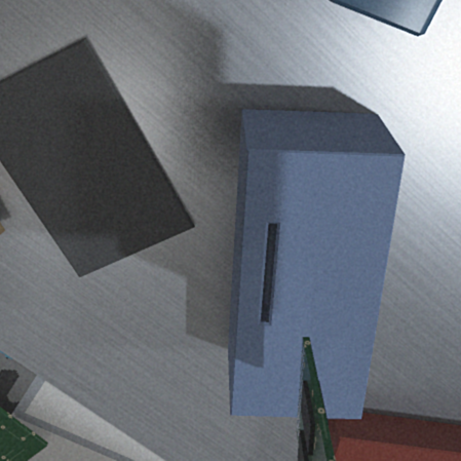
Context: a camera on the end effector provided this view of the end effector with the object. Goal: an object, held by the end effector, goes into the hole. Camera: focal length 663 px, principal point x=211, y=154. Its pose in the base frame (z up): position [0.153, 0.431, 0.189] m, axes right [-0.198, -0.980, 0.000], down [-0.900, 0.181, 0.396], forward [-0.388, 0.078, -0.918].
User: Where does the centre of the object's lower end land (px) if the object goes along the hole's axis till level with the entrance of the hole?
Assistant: x=294, y=336
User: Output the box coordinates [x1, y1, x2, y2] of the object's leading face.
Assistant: [296, 336, 309, 430]
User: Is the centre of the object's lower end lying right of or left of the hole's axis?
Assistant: Right
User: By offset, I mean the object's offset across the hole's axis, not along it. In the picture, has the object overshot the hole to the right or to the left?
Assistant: It has overshot to the right.
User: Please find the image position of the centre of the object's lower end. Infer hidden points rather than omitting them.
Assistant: x=302, y=385
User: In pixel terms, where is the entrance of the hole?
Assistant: x=268, y=275
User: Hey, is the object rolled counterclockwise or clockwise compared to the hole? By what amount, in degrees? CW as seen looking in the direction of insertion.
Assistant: 2° counterclockwise
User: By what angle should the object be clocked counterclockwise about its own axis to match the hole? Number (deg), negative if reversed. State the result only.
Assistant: -2
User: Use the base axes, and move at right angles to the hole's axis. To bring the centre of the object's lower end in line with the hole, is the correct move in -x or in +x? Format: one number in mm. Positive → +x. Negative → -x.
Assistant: +19.8
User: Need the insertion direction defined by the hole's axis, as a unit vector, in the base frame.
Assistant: [0.00, 0.00, -1.00]
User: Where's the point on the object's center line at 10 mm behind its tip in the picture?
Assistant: x=308, y=417
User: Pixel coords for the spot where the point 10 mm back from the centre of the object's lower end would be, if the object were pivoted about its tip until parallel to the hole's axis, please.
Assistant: x=308, y=417
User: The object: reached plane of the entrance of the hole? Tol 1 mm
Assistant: No
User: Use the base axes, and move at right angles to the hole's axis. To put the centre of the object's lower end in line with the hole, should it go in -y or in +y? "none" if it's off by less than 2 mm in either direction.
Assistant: +y
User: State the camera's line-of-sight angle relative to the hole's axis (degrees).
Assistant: 34
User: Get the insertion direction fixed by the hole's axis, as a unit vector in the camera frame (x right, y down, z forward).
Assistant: [0.00, -0.40, 0.92]
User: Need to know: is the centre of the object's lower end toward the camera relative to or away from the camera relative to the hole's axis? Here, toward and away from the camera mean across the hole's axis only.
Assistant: Away
